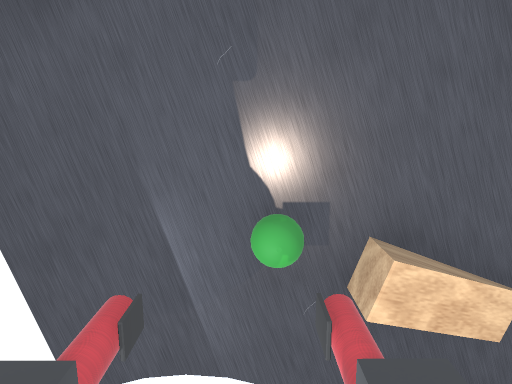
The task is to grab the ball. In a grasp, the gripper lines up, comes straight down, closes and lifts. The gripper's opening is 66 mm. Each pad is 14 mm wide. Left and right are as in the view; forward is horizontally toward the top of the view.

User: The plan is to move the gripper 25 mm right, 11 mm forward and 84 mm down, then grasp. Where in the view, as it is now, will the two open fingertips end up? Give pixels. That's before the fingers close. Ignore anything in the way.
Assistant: (225, 223) and (332, 222)

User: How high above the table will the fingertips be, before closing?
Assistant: 22 mm

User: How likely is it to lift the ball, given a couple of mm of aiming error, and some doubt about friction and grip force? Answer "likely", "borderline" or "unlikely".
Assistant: borderline

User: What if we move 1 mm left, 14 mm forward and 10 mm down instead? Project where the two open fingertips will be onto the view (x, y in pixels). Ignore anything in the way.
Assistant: (146, 264) and (309, 263)

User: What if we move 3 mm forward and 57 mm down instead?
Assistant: (176, 250) and (297, 249)

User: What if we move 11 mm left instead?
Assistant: (115, 310) and (287, 309)

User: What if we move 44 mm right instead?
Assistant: (257, 310) and (429, 309)

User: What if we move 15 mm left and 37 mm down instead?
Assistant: (135, 271) and (271, 270)

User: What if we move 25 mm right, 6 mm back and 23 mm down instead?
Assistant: (214, 295) and (361, 294)

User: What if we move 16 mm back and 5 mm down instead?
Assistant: (149, 341) and (312, 340)

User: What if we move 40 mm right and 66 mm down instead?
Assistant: (250, 250) and (366, 249)
